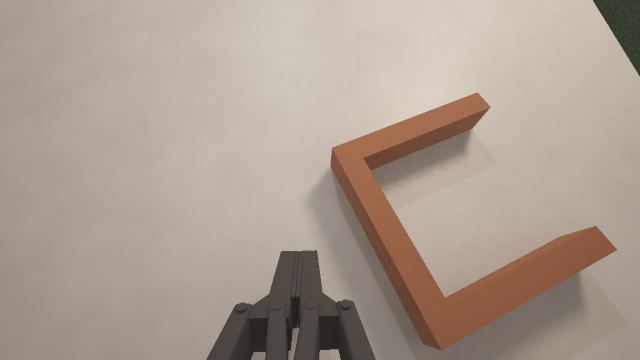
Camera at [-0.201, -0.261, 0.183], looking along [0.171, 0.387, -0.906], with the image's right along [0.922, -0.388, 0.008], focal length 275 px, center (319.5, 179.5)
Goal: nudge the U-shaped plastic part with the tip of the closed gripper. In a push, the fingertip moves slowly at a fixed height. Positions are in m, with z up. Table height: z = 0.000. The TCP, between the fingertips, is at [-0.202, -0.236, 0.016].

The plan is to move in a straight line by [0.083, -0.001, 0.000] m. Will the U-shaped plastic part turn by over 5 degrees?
No.

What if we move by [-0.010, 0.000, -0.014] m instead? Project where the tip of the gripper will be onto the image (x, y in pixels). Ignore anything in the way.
[286, 274]
